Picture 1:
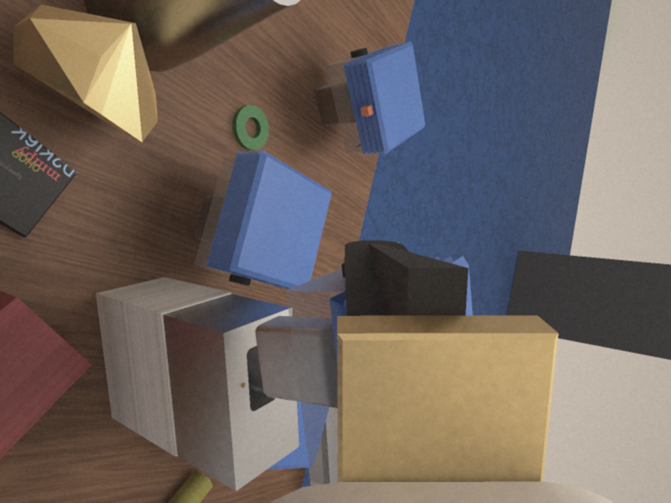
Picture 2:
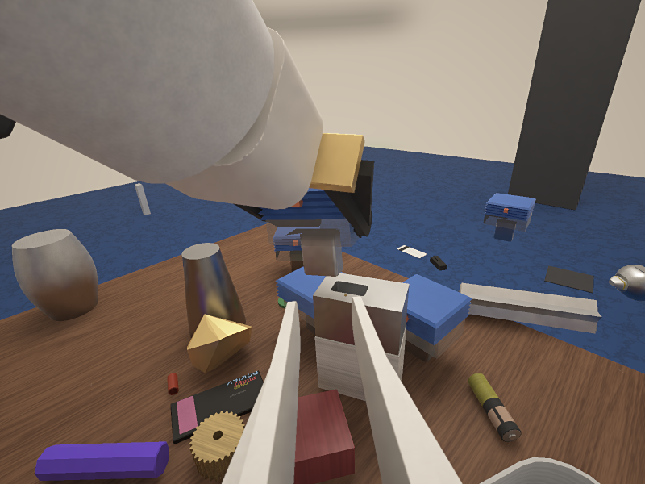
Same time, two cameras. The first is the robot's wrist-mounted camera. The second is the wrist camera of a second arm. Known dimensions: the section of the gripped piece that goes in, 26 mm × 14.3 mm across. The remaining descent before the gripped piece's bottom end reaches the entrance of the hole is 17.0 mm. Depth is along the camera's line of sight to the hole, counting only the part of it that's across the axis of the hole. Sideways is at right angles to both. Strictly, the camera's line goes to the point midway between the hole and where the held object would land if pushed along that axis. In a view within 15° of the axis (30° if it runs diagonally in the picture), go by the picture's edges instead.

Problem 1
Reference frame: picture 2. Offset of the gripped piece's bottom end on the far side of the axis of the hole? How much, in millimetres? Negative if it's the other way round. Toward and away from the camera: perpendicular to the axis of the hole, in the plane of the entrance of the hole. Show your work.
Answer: Picture 2: leading end at (323, 272), hole at (349, 288)
Picture 1: leading end at (271, 355), hole at (262, 375)
Let g be the gap along the axis, d the offset away from picture 2's camera, and s the offset to the right in picture 2
s ≈ -18.7 mm
In picture 2 it looks 11.5 mm out along the axis: 0.83 g + 0.55 d + 0.02 s = 11.5
In picture 1 it looks -7.5 mm across the axis (down is positive): -0.82 d + 0.58 s = -7.5
Solving: g = 17.0 mm, d = -4.1 mm
=> -4.1
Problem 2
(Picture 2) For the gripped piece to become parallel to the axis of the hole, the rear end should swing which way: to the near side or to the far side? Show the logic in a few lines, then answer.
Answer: If it were straight, the gripped piece would be seen about 59° from end-on
It's seen about 68° from end-on
Its rear end leans 68 - 59 = 9° to the far side, so its leading end points to the near side
=> Near side
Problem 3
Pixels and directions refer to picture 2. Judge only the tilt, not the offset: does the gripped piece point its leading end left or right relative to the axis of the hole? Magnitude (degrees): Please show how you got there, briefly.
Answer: Leading end at (323, 272)
50 mm back along its center line: (316, 203)
If it were straight, that would be at (320, 206)
The difference has a component of 4.2 px left
At about 1.5 px/mm, that's 4.2 / 1.5 = 2.8 mm
Its rear end leans asin(2.8 / 50) = 3° that way, so its leading end points right
=> Right, 3°
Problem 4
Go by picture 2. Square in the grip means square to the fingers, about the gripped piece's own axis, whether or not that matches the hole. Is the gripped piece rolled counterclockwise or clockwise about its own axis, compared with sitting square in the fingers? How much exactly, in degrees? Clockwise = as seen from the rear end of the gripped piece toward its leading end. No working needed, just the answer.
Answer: Clockwise, 1°
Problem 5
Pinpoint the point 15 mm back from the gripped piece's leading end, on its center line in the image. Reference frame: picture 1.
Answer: (306, 359)
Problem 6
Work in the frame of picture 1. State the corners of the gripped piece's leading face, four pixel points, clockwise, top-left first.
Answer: (254, 327), (278, 316), (287, 380), (264, 396)
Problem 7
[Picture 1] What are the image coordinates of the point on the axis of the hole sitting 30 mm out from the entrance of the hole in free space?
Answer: (319, 396)
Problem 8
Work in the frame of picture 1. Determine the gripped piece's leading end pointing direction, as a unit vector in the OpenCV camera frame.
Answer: [-0.85, 0.03, 0.53]
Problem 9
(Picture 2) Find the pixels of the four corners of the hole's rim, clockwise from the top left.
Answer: (336, 280), (369, 285), (364, 296), (330, 290)
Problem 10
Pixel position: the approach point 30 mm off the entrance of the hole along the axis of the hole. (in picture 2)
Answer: (349, 252)
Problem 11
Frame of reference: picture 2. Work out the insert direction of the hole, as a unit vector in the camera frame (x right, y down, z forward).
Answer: [0.04, 0.90, 0.44]
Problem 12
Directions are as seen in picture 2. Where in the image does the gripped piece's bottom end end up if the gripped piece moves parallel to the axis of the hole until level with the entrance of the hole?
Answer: (324, 291)
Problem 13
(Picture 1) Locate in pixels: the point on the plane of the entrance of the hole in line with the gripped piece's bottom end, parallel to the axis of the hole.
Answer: (239, 345)
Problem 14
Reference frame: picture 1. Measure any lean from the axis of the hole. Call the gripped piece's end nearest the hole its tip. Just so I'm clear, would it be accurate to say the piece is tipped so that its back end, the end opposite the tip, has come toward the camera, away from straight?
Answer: No
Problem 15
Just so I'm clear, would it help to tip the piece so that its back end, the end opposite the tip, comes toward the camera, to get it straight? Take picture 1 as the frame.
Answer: Yes
